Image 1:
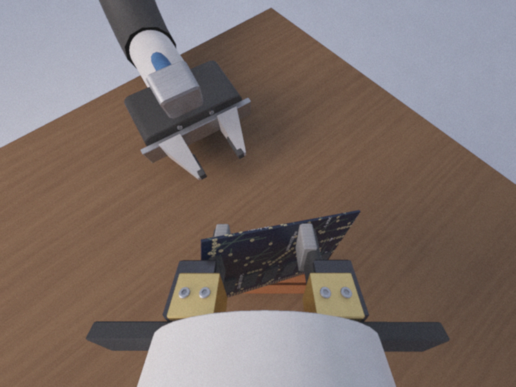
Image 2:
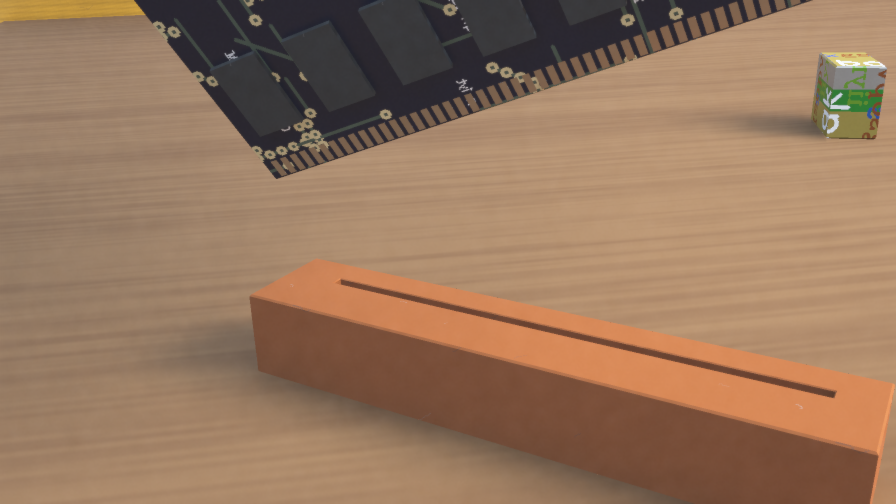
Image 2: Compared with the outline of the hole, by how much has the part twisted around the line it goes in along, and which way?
Anticlockwise, 19°.
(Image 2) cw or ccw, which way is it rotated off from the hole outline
ccw
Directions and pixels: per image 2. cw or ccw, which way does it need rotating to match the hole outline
cw
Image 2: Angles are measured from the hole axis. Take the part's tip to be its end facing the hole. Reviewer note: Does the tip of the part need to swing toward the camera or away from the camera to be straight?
The tip needs to swing 23° toward the camera.
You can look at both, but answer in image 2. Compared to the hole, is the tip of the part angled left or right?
Right.
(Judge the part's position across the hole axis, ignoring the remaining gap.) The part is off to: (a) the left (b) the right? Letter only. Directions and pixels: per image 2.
a
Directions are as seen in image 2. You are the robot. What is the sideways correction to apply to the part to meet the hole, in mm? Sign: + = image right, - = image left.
+6.2 mm
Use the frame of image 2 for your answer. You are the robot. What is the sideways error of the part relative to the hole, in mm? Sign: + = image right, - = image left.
-6.2 mm
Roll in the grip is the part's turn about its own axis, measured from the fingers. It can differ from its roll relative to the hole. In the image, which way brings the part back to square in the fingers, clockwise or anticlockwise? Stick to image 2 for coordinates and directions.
clockwise
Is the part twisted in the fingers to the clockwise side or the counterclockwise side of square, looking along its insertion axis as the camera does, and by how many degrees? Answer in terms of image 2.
the counterclockwise side, 22 degrees
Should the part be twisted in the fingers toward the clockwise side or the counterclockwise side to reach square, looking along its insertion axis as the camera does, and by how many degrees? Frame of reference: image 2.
the clockwise side, 22 degrees
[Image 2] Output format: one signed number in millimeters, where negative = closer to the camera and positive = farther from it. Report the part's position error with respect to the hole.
0.8
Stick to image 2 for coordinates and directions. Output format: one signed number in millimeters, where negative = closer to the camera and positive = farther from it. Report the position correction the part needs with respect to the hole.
-0.8
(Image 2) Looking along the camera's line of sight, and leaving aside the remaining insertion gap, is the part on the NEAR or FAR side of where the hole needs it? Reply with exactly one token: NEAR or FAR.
FAR
